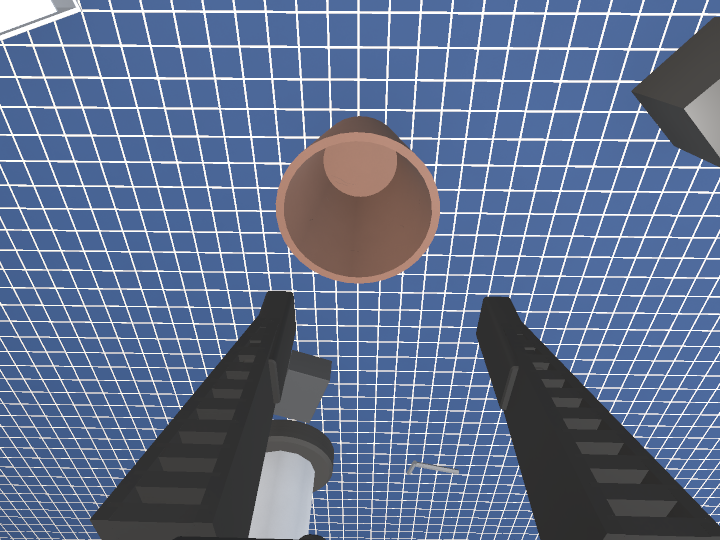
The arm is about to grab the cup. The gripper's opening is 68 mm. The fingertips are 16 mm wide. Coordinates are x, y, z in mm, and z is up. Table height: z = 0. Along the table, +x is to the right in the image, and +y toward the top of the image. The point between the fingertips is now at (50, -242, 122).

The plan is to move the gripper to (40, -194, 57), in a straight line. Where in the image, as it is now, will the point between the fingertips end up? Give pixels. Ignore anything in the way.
(360, 137)

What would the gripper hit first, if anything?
The cup
